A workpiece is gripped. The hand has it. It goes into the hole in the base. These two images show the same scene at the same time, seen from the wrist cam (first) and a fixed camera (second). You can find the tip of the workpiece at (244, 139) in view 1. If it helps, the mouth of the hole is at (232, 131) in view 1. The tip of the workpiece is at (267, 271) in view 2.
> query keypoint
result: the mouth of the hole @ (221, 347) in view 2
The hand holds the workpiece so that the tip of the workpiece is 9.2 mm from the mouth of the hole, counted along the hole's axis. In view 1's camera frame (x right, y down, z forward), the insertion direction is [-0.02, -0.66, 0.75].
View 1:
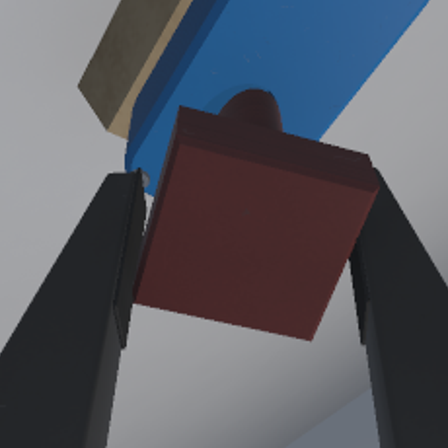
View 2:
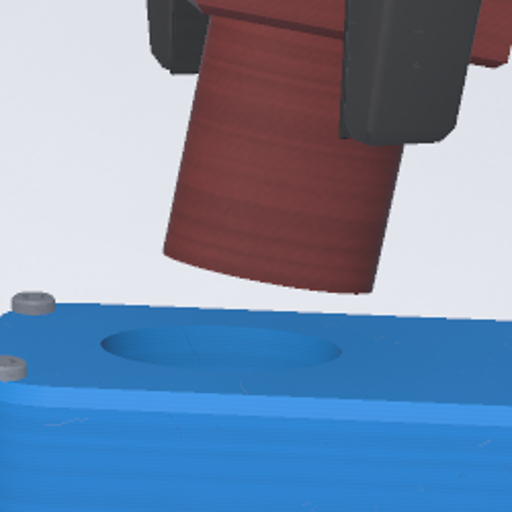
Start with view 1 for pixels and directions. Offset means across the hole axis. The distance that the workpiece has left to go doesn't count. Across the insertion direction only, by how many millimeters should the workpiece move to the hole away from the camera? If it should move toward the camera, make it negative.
+4.4 mm
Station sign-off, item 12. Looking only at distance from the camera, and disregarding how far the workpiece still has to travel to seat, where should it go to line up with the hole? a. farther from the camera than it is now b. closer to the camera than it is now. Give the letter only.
a
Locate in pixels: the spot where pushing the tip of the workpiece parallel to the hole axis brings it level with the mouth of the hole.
(243, 115)
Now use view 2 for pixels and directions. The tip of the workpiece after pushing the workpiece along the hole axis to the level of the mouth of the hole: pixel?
(265, 349)
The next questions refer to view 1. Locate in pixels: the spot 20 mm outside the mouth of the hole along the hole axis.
(233, 188)
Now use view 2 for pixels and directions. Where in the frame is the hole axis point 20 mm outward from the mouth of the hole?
(225, 177)
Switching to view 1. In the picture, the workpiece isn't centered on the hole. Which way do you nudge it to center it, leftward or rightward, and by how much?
Leftward, 2.5 mm
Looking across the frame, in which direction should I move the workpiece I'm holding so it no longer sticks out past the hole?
To the left.
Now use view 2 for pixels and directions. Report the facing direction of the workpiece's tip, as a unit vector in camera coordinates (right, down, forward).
[-0.20, 0.95, 0.23]
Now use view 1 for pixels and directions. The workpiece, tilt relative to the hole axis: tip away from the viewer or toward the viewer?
away
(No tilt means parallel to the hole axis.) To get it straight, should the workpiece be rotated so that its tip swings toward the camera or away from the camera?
Toward the camera
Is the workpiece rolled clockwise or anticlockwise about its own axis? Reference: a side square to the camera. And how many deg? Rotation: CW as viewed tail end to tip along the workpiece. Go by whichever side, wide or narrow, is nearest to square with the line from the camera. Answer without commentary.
clockwise, 19 degrees
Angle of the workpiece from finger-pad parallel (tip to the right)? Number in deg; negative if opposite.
-2
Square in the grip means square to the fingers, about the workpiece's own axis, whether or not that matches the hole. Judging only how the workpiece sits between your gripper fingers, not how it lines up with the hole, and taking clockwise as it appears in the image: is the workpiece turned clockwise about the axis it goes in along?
Yes
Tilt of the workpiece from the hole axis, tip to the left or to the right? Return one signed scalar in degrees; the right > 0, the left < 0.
0
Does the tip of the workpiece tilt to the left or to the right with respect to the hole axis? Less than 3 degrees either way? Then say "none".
none
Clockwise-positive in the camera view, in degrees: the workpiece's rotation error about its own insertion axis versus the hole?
-13°
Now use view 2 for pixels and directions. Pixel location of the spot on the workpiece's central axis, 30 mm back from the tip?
(322, 11)
